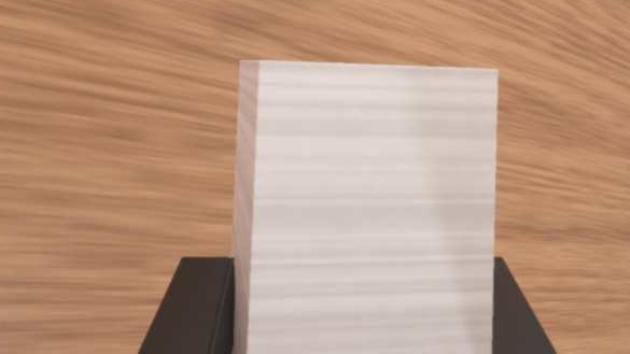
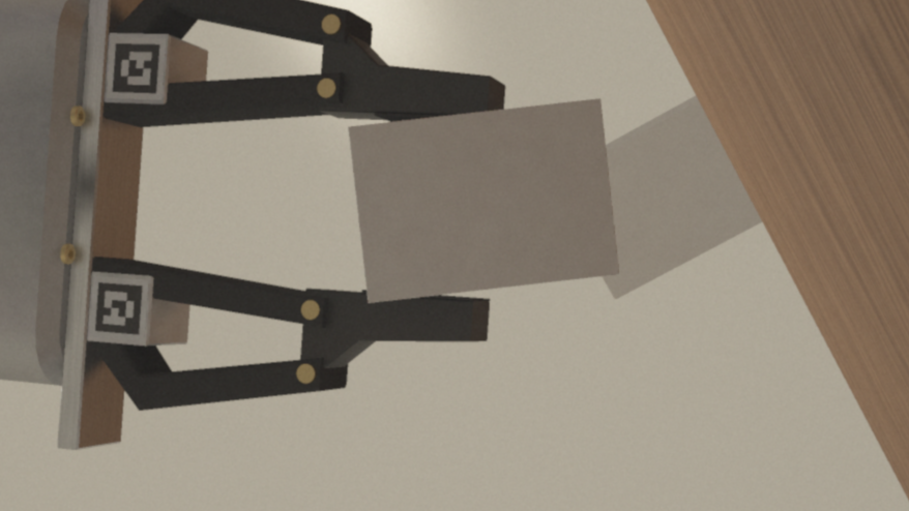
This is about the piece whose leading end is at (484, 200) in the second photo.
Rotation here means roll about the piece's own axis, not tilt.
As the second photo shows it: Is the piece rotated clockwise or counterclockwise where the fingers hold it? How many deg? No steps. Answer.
11 degrees counterclockwise
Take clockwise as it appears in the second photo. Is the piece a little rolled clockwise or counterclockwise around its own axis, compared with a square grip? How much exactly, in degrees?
11 degrees counterclockwise
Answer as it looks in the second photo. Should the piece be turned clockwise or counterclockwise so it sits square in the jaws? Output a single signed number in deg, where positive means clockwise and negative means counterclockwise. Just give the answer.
11
